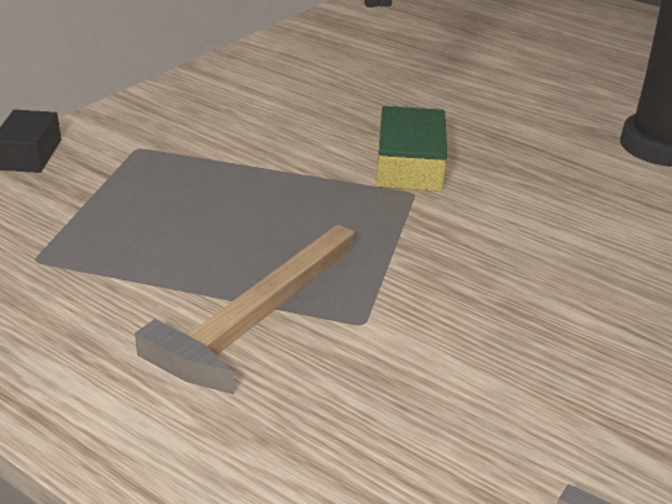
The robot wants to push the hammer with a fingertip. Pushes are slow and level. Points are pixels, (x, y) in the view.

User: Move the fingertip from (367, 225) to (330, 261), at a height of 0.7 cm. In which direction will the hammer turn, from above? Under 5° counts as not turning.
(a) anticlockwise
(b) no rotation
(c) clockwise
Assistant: b
